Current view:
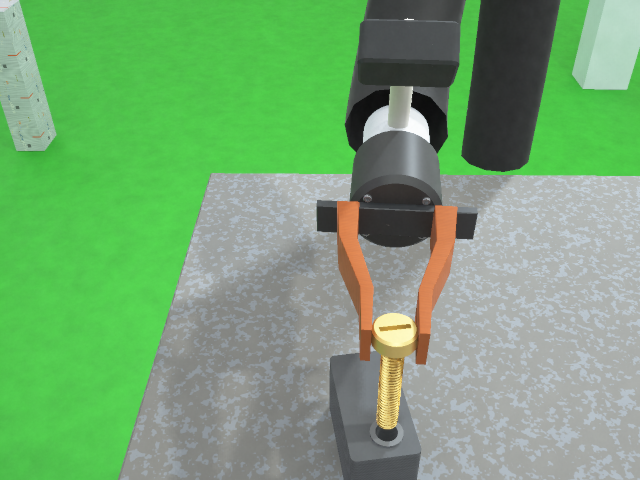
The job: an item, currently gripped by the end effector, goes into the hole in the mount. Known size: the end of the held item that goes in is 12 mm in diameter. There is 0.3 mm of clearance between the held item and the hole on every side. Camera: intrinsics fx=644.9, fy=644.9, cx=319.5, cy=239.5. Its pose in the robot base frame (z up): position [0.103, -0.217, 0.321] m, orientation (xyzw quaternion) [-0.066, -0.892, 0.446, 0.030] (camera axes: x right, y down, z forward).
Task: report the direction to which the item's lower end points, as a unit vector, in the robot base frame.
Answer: [0.00, 0.00, -1.00]
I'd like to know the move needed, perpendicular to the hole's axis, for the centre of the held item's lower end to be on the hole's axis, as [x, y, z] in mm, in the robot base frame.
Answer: [0.1, 1.8, 0.0]
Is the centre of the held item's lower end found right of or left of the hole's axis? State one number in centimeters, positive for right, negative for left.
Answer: -0.05
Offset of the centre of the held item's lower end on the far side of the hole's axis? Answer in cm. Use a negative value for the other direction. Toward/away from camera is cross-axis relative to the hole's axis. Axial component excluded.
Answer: 0.17
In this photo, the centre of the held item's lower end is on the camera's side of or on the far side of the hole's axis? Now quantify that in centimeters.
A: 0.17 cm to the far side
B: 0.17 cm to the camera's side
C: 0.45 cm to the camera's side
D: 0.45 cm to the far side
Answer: A
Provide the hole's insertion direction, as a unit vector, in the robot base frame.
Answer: [0.00, 0.00, -1.00]
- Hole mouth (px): (386, 431)
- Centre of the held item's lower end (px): (386, 421)
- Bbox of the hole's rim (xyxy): [375, 422, 397, 441]
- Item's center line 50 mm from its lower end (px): (392, 358)
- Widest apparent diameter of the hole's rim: 23 px
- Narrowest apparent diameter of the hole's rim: 19 px
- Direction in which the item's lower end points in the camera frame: [0.00, 0.80, 0.60]
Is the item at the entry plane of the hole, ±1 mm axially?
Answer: No
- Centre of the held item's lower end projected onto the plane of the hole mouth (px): (386, 429)
